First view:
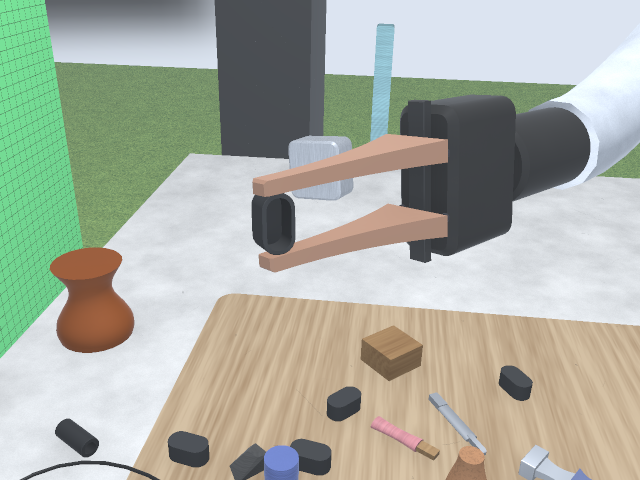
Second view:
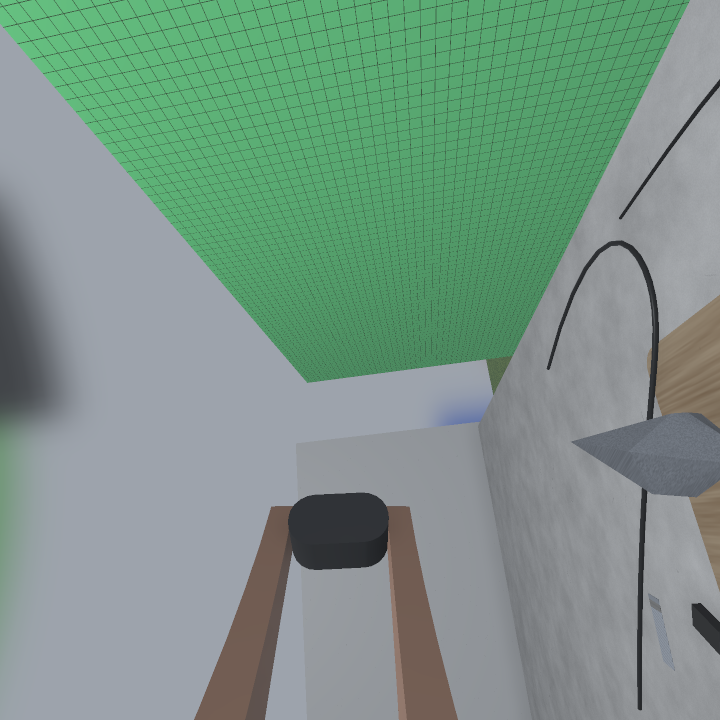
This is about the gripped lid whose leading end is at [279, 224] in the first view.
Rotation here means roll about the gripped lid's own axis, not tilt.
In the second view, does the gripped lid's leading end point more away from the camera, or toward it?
Away
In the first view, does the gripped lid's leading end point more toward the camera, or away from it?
Toward
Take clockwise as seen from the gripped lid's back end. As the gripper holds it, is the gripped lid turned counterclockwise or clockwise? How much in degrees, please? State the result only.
3° counterclockwise
